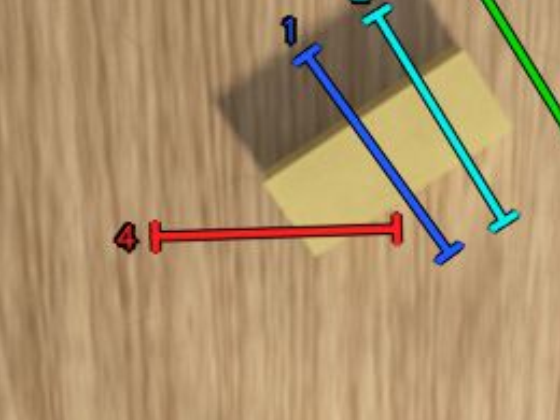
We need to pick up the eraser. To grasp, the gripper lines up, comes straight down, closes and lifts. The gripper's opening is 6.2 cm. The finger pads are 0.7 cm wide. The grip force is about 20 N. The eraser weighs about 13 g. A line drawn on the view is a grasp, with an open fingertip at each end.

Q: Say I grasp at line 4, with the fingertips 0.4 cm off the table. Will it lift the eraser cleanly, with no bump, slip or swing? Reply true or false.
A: false
